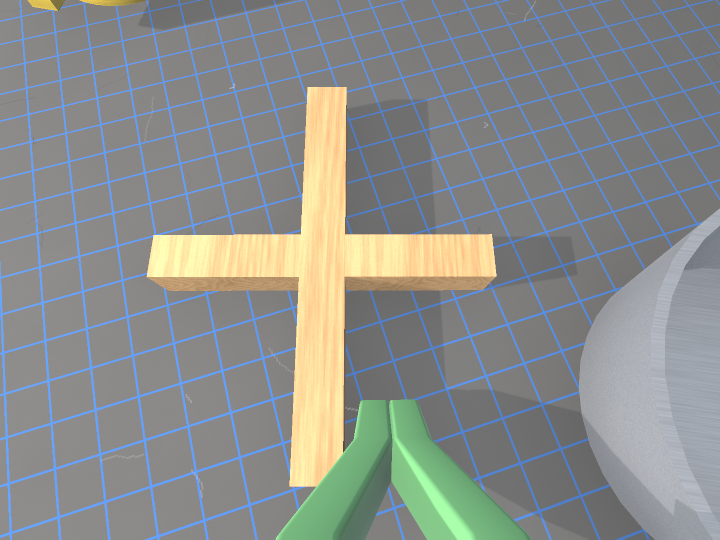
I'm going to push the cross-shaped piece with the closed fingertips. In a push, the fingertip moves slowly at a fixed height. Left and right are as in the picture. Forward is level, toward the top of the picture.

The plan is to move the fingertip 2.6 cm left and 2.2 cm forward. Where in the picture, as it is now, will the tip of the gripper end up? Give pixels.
(314, 356)

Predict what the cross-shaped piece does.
It slides, and turns clockwise by about 15° (seen from above).
